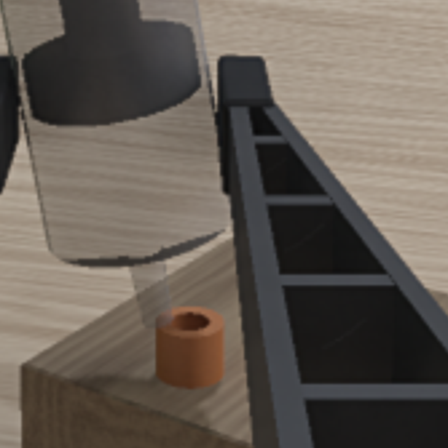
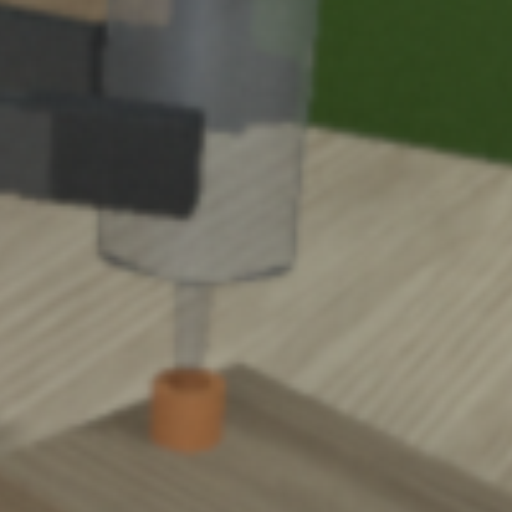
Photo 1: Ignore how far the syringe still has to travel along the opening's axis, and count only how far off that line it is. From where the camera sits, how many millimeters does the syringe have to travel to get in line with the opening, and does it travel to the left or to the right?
3.9 mm, to the right
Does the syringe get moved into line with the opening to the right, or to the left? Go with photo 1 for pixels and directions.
right
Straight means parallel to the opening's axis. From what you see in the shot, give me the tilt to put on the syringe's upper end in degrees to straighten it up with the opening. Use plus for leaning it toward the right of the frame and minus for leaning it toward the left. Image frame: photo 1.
10°
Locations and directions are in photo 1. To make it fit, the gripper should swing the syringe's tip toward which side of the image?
Left
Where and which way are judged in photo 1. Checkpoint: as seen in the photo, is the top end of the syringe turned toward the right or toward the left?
left
